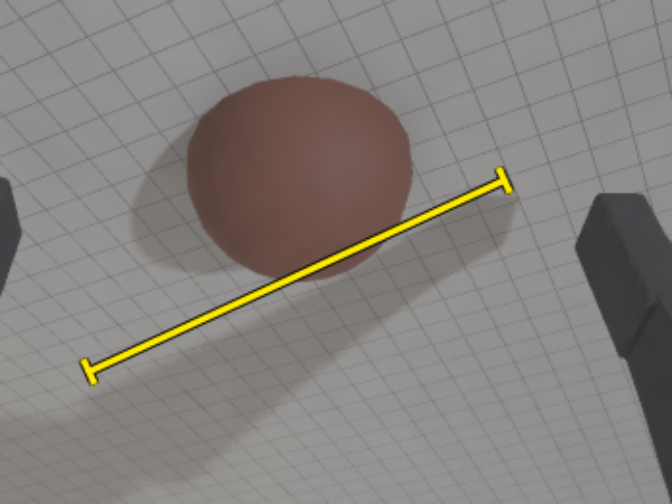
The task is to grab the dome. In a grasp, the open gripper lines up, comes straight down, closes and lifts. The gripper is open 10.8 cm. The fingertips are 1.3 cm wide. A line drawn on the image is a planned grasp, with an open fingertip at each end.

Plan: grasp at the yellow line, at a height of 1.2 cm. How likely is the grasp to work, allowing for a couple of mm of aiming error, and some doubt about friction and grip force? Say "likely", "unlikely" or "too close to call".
unlikely
